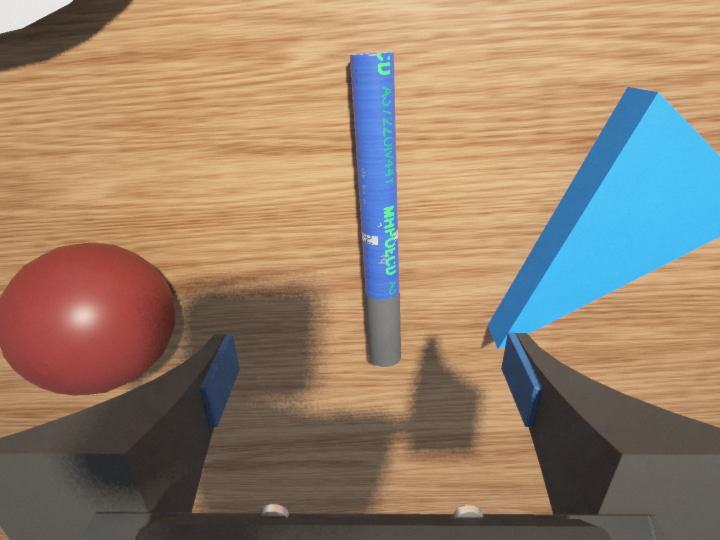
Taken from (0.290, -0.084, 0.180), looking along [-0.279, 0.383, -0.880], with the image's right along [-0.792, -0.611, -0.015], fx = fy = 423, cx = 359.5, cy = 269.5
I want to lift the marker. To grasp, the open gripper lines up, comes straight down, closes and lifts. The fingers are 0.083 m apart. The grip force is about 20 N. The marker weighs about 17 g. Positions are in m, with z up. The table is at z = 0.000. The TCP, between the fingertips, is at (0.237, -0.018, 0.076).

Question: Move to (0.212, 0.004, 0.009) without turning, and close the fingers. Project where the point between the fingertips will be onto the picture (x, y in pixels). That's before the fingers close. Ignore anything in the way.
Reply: (380, 315)

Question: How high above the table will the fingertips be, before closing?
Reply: 0.009 m

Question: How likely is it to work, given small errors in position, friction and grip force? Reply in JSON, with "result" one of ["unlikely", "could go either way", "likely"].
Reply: {"result": "could go either way"}

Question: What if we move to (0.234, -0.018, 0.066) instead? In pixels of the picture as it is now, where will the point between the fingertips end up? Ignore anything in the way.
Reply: (376, 337)

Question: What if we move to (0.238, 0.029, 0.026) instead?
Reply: (303, 343)
